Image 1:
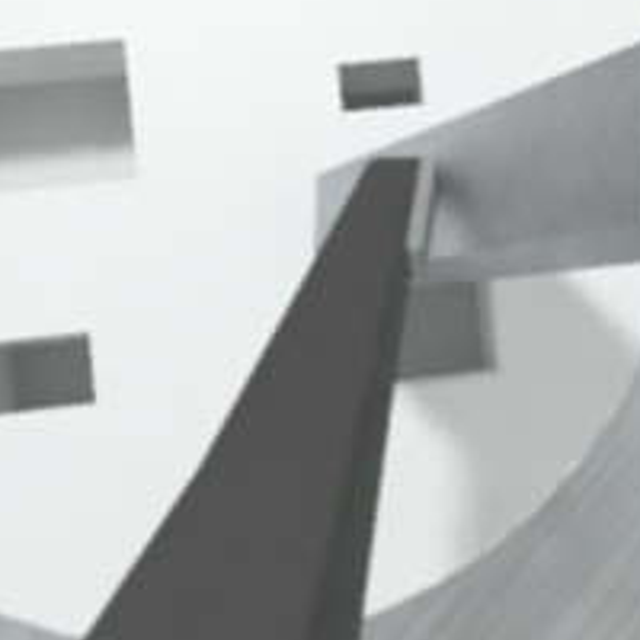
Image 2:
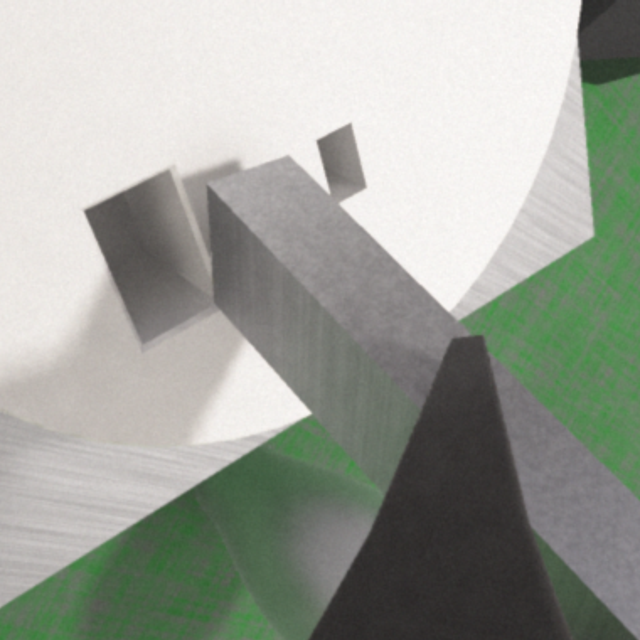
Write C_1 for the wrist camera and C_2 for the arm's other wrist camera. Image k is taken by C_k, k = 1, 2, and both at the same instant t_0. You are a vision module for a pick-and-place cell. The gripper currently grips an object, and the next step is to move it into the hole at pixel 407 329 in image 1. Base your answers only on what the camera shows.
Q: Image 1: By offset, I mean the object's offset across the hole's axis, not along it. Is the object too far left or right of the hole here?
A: left
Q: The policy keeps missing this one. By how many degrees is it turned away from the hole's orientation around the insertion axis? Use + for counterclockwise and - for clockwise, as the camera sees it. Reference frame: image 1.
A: -7°
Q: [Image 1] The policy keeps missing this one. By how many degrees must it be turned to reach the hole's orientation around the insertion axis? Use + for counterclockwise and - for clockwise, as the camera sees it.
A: 7°
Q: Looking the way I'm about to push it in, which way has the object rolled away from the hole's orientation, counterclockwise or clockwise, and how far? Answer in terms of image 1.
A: Clockwise, 7°.
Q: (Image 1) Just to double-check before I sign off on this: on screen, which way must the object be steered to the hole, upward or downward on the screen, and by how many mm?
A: Downward, 16.0 mm
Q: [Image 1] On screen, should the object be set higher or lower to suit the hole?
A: lower
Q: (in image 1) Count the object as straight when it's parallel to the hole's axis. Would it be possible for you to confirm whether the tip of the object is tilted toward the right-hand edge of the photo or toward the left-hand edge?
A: It is tilted toward the left-hand edge.
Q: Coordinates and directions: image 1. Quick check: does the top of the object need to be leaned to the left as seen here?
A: Yes.
